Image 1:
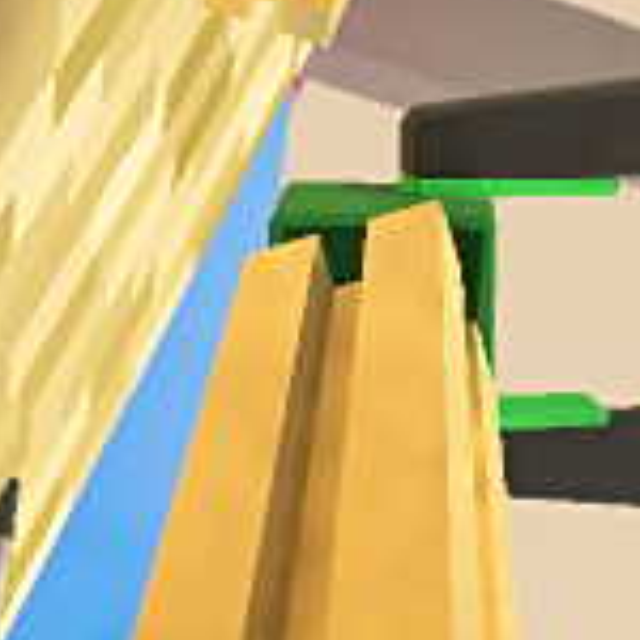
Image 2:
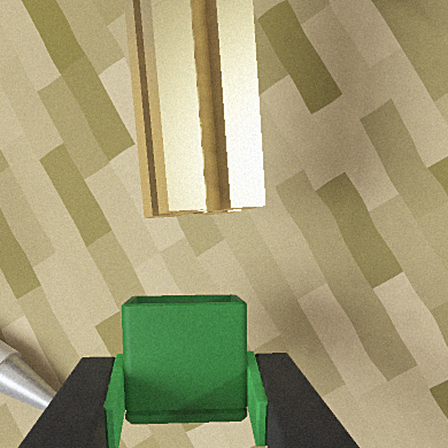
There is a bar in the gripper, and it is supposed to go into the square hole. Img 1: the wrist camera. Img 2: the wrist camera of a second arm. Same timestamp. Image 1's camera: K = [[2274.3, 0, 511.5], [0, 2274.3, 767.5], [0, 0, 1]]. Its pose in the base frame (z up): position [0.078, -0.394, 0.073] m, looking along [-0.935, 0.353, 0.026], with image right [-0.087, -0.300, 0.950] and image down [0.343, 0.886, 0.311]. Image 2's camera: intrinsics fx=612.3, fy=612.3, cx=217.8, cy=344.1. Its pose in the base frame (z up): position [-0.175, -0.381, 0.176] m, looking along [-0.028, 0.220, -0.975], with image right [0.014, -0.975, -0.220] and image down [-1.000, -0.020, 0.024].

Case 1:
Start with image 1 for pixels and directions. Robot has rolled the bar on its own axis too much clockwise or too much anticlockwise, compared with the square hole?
anticlockwise
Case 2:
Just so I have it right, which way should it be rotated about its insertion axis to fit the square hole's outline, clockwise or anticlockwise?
Clockwise
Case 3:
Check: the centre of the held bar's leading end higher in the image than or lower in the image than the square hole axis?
higher
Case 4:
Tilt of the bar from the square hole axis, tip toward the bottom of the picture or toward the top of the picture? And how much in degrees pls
4° up
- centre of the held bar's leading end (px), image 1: (372, 322)
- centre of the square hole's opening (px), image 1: (382, 328)
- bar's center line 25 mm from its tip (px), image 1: (367, 394)
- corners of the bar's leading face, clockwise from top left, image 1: (246, 254), (440, 198), (495, 388), (308, 441)
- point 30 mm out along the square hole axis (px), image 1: (375, 389)
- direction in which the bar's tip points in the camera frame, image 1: [-0.03, -0.44, 0.90]
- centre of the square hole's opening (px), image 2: (184, 298)
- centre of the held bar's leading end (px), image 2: (202, 212)
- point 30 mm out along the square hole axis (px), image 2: (181, 152)
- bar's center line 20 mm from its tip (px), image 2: (194, 112)
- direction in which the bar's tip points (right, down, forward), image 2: [0.08, 0.98, 0.16]
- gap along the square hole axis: 17.9 mm
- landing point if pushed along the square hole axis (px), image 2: (203, 298)
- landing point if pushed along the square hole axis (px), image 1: (377, 290)
